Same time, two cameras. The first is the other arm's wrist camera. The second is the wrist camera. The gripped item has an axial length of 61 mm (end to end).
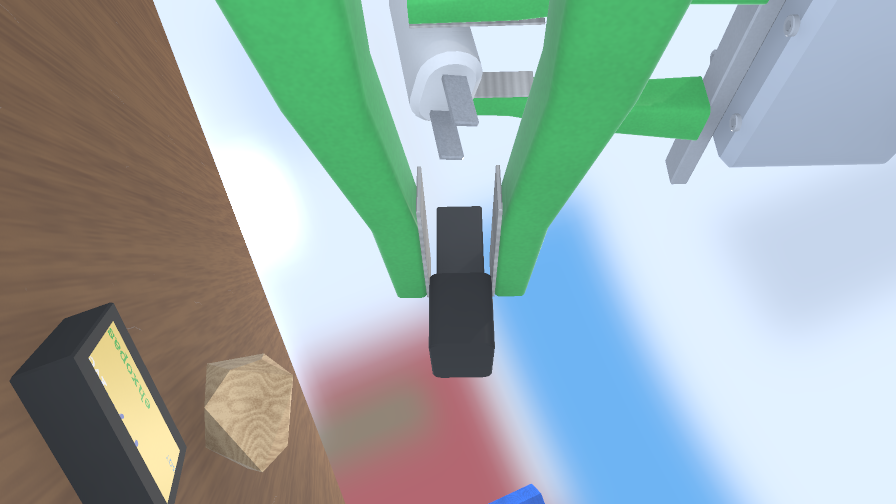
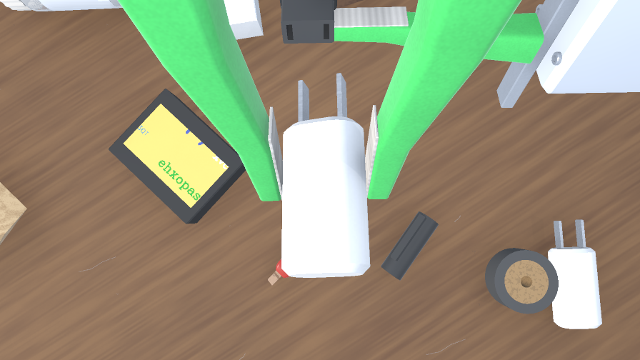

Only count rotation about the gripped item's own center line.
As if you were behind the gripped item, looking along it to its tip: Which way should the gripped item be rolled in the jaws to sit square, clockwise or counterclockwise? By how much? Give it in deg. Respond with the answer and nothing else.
Clockwise, 17.0 degrees

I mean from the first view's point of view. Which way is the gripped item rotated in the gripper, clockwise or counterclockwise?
Clockwise
